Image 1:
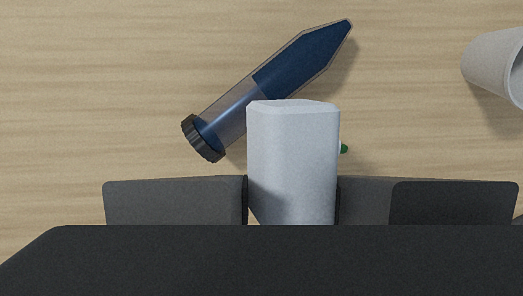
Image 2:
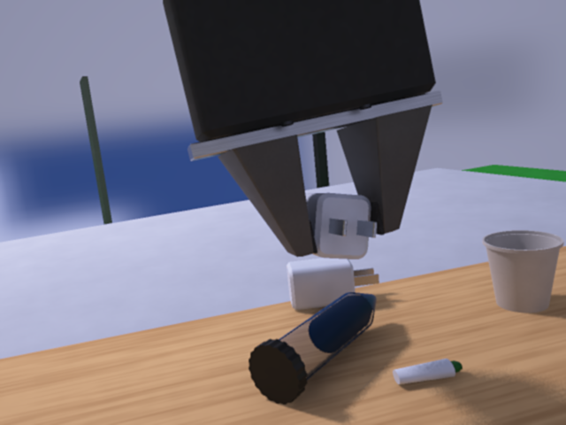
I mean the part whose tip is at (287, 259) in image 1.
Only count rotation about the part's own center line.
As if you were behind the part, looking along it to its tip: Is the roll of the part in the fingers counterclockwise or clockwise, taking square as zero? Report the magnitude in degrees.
Counterclockwise, 18°
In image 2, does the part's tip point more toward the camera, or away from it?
Toward
